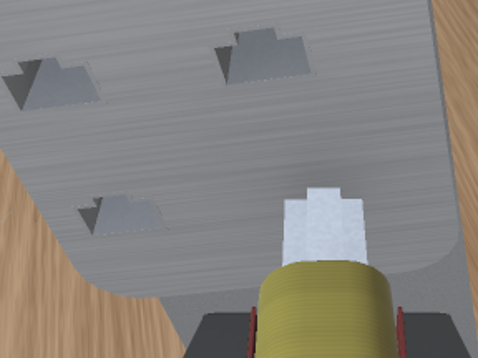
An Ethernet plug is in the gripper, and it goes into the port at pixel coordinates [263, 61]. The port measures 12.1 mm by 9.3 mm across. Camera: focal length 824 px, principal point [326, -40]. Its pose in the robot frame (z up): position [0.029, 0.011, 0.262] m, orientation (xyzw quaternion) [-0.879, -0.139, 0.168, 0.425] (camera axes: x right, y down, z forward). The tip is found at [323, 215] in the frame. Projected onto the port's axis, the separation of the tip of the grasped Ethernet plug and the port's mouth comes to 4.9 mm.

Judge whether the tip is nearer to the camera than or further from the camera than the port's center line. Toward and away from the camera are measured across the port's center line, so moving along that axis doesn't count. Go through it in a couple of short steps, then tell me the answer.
Tip at [323, 215], port at [263, 61]
Gap along the axis ≈ 4.9 mm
Pushed straight in, it lands at [323, 188]
Its miss has a component of 125.0 px further from the camera
Scale that way ≈ 4.63 px/mm
Offset = 125.0 / 4.63 = 27.0 mm
So: Further

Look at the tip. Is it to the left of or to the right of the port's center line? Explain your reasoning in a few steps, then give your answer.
Tip at [323, 215], port at [263, 61]
Gap along the axis ≈ 4.9 mm
Pushed straight in, it lands at [323, 188]
Its miss has a component of 65.5 px to the right
Scale that way ≈ 6.79 px/mm
Offset = 65.5 / 6.79 = 9.6 mm
So: Right

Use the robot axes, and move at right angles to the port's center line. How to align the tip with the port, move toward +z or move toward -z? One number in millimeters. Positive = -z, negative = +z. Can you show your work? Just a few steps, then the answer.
Move to the right ≈ -9.6 mm, along [0.90, 0.38, -0.23]
Move further from the camera ≈ -27.0 mm, along [-0.21, -0.09, -0.97]
z: -9.6 × -0.23 + -27.0 × -0.97 = 28.4 mm
So: -28.4

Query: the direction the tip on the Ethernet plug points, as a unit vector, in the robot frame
[-0.43, 0.88, -0.18]

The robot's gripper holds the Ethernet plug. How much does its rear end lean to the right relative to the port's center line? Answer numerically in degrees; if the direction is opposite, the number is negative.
1

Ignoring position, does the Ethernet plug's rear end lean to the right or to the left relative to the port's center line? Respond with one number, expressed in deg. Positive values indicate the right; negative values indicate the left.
1

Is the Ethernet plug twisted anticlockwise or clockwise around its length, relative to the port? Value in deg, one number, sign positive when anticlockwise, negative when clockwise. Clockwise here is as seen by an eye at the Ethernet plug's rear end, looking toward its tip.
-10

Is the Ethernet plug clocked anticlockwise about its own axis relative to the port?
No

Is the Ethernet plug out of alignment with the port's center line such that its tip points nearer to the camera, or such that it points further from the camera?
Further

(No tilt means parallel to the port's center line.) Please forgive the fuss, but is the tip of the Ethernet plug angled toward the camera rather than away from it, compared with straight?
No

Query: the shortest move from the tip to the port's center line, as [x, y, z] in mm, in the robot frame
[-3.0, -1.3, 28.5]
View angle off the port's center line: 43°
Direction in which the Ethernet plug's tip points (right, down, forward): [-0.02, -0.43, 0.90]
